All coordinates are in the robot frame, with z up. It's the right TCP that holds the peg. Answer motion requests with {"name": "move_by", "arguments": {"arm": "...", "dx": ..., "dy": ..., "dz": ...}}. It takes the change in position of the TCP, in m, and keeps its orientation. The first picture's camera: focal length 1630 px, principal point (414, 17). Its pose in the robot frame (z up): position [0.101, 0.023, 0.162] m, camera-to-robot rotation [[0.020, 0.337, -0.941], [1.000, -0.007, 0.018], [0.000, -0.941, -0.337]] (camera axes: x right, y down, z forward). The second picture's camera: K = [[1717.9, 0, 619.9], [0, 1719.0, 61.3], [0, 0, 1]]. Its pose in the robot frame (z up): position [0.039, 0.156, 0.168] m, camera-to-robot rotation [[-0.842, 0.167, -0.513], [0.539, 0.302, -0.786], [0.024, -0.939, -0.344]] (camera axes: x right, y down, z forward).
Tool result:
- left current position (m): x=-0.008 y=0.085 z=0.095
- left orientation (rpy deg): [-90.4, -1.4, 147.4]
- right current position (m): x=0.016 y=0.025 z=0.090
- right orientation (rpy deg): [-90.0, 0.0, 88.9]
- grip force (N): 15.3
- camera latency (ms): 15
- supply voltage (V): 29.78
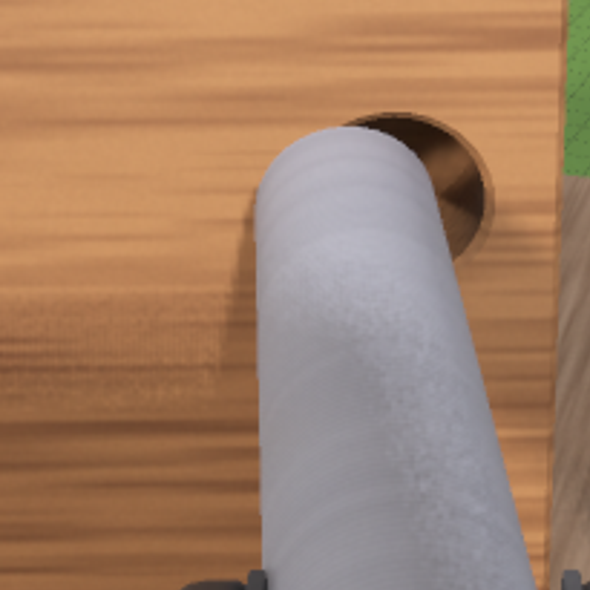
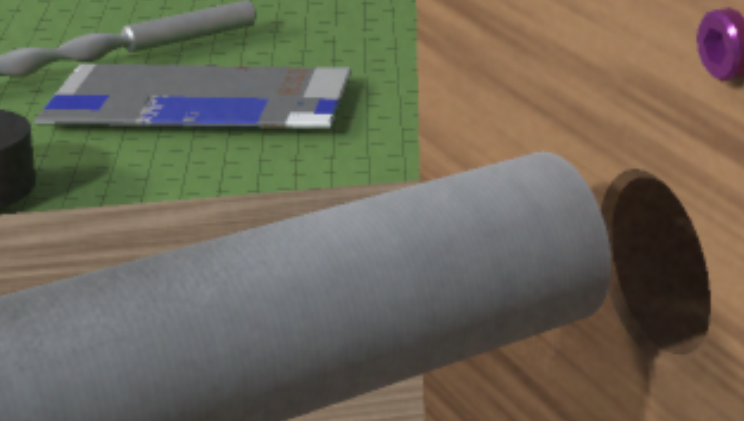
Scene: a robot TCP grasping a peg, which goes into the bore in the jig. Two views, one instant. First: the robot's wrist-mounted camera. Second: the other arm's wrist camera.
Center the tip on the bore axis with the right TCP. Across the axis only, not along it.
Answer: {"name": "move_by", "arguments": {"arm": "right", "dx": 0.000, "dy": 0.005, "dz": -0.004}}
